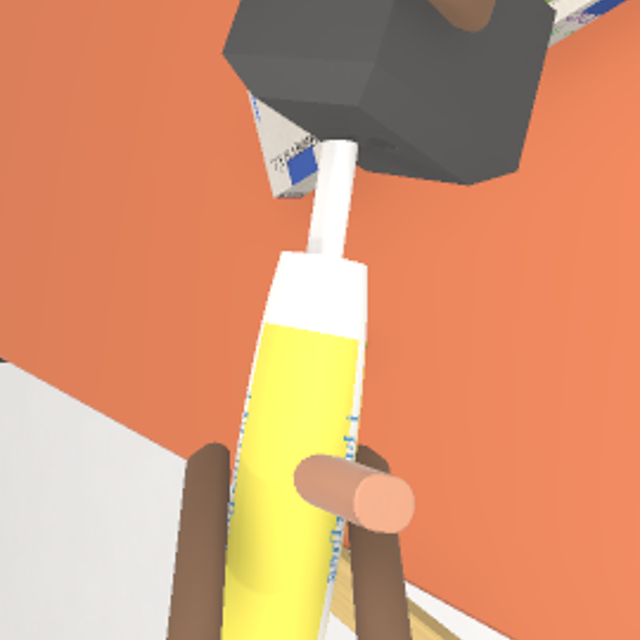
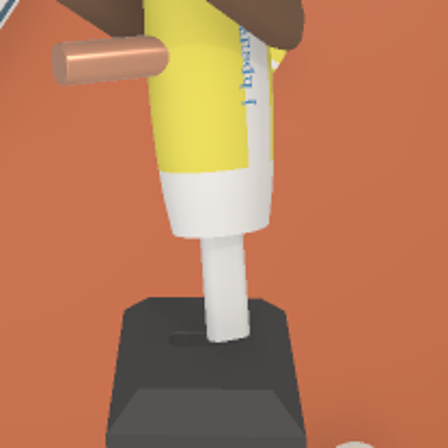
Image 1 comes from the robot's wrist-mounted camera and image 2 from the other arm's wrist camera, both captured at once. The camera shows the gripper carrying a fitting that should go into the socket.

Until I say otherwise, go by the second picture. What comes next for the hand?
Tilt the fitting's back end 3 degrees right and 9 degrees toward the camera, pivoting on its tip. Twist it 24 degrees clockwise, as seen from its back end. Move the fitting 2.9 mm left. Then guide it straight in.
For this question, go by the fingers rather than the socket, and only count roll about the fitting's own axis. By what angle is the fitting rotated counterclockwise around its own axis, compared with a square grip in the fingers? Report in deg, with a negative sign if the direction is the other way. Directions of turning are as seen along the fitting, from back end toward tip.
-27
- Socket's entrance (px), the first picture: (372, 143)
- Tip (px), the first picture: (340, 142)
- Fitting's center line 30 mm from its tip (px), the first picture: (277, 576)
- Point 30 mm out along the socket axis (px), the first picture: (247, 571)
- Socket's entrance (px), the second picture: (192, 339)
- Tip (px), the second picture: (228, 336)
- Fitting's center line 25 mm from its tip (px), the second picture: (206, 26)
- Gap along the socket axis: 0.3 mm
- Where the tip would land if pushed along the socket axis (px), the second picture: (228, 340)
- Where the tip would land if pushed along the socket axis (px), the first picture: (341, 139)
